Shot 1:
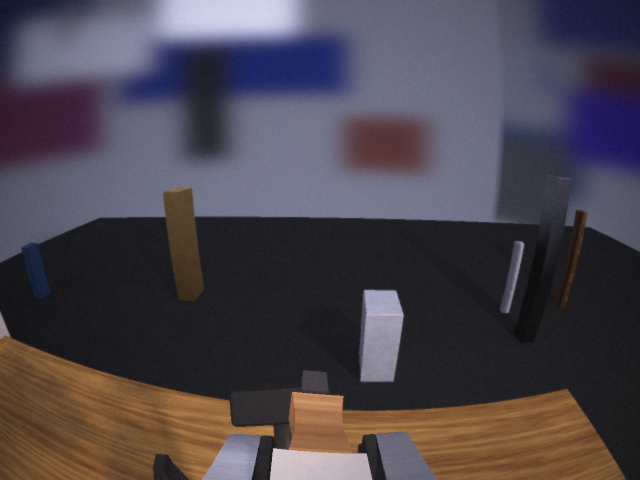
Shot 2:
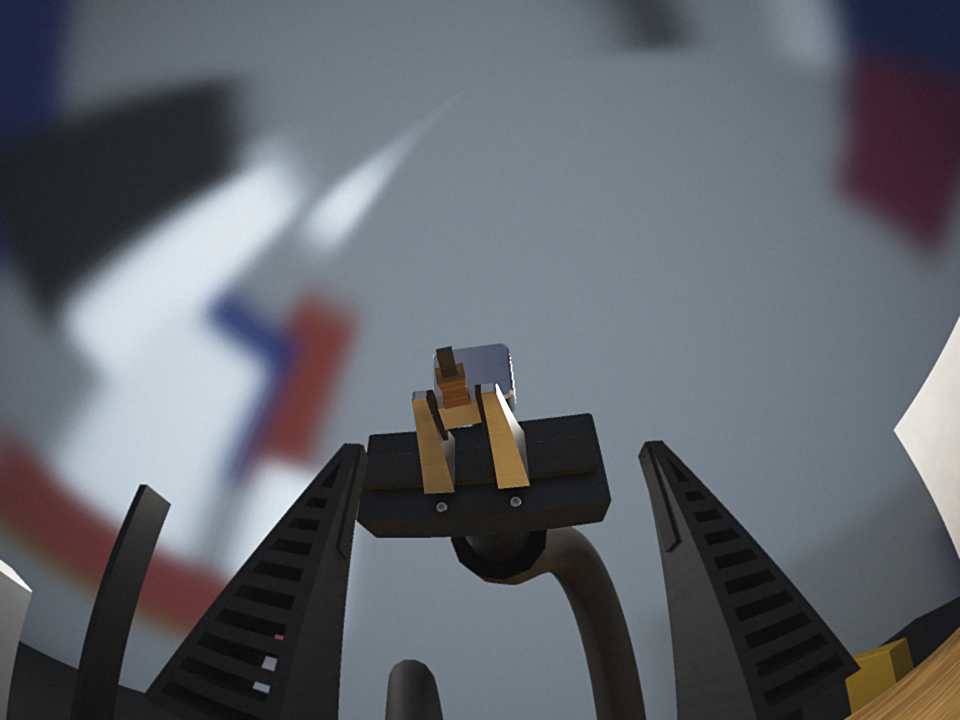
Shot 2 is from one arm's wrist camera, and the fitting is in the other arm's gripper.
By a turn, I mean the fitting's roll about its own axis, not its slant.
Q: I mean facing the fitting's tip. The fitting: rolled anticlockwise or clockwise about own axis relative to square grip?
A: Anticlockwise

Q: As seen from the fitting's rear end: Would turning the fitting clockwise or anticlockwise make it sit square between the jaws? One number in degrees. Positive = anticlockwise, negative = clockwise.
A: 8
